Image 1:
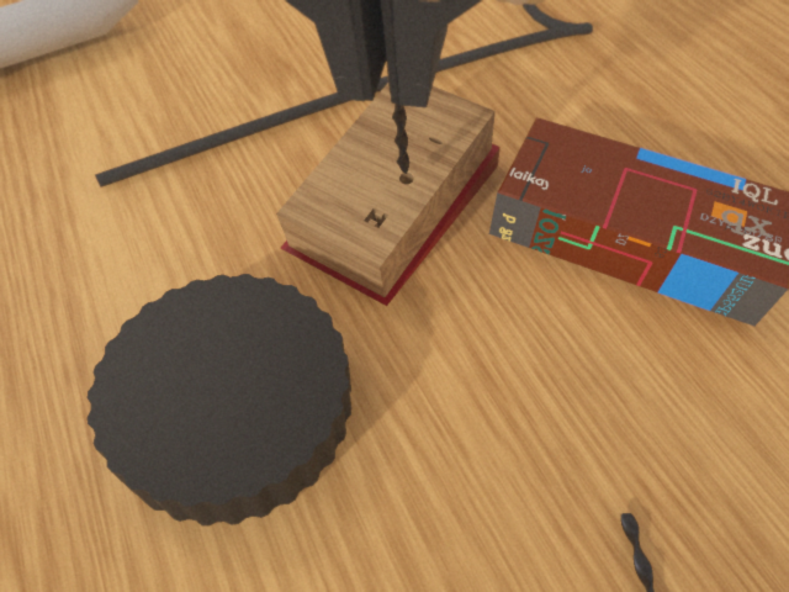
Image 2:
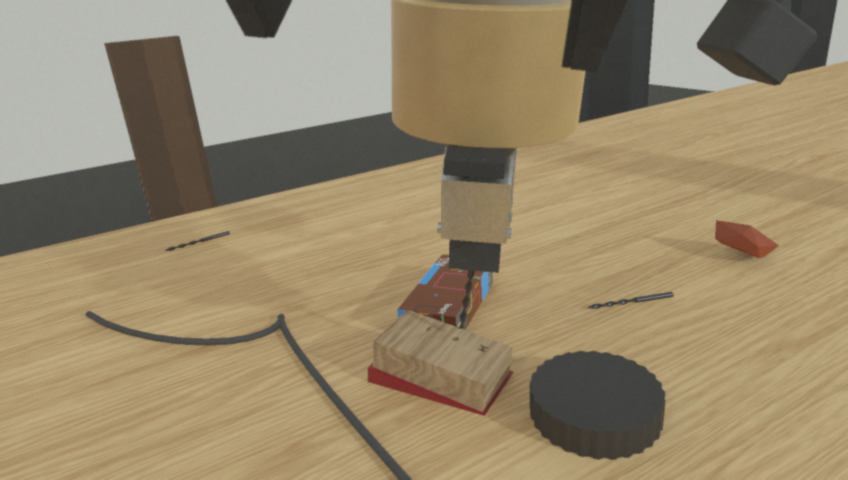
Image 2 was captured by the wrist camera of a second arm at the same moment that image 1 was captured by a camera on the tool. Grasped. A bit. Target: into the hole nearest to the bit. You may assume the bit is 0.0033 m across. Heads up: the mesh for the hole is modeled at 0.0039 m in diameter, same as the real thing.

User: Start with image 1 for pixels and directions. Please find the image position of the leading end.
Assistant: (403, 168)
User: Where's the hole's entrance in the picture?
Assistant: (406, 178)
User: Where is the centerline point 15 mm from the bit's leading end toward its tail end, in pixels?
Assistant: (400, 130)
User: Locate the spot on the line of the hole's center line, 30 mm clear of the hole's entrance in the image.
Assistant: (399, 91)
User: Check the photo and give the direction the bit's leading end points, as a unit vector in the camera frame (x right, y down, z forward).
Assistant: [0.06, 0.40, 0.91]
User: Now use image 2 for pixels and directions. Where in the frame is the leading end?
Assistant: (461, 327)
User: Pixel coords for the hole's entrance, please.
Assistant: (455, 338)
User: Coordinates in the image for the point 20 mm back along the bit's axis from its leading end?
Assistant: (467, 292)
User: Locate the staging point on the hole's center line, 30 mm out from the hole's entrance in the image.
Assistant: (459, 285)
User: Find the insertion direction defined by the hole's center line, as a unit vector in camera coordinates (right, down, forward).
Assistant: [-0.05, 0.89, 0.45]
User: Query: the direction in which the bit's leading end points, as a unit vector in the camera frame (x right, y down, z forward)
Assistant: [-0.12, 0.89, 0.44]
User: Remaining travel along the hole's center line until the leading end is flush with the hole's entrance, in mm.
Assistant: 7 mm
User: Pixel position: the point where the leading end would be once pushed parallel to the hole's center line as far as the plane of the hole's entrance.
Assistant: (460, 339)
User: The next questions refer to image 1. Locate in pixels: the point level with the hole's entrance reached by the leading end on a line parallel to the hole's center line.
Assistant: (404, 185)
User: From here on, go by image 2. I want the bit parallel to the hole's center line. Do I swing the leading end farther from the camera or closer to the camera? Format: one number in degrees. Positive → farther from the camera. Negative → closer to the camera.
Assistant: 1
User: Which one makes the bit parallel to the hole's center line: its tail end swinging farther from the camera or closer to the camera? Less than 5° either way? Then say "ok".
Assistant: ok
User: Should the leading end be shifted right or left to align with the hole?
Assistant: left
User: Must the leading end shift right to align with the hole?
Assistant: no
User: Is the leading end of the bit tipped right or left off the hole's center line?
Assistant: left
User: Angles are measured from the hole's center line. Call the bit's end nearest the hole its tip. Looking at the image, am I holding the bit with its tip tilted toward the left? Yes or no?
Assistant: Yes
